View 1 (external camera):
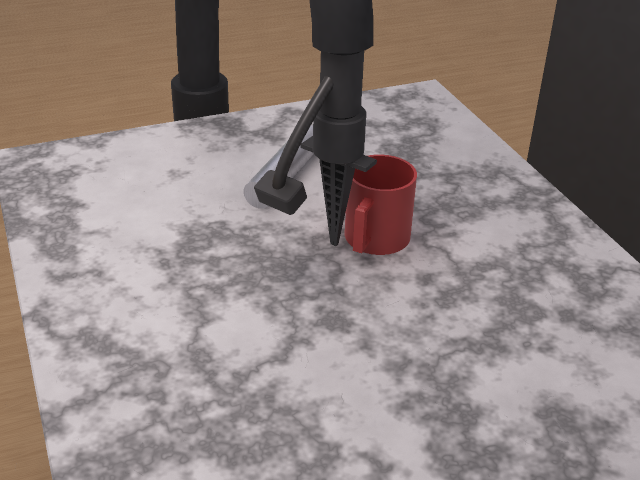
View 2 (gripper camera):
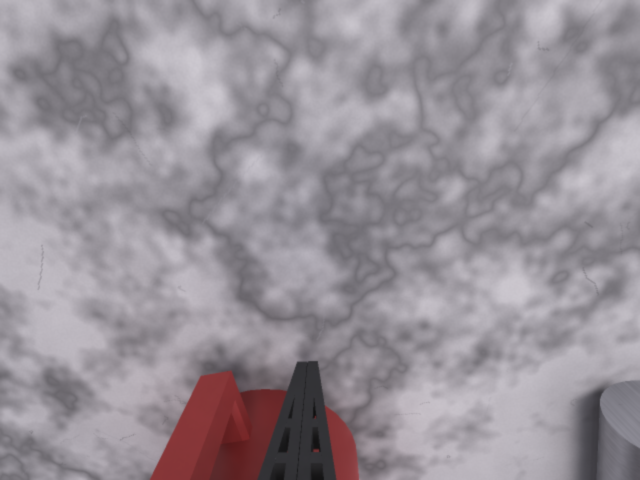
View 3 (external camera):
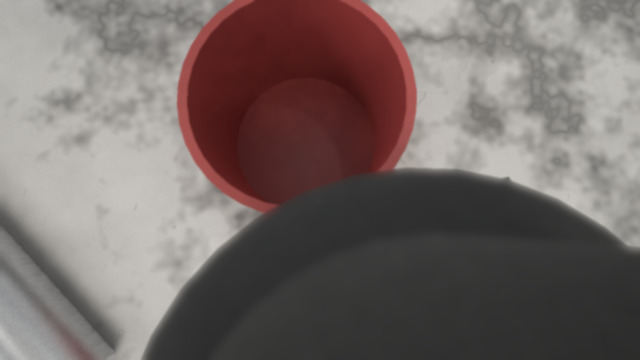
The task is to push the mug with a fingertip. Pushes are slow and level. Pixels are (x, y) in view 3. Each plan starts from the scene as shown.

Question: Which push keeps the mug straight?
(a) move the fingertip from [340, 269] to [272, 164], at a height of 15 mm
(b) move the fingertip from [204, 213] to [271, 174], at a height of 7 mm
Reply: (b)

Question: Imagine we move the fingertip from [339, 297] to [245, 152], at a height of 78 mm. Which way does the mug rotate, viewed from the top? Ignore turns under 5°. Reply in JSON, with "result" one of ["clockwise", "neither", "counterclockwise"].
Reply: {"result": "clockwise"}

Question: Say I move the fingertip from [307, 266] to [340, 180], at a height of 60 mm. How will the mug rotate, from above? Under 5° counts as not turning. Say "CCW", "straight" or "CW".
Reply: CCW

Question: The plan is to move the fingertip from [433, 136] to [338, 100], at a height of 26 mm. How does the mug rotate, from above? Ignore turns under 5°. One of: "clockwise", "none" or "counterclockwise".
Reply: counterclockwise

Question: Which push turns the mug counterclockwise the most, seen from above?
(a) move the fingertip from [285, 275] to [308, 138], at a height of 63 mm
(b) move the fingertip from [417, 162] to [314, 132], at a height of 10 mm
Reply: (b)

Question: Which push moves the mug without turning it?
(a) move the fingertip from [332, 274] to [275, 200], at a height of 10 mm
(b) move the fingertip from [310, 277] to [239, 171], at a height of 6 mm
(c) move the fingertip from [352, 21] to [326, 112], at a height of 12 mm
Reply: (c)

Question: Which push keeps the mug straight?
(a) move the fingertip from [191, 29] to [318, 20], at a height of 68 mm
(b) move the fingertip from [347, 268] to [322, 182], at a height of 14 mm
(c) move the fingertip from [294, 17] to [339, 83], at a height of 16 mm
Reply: (b)
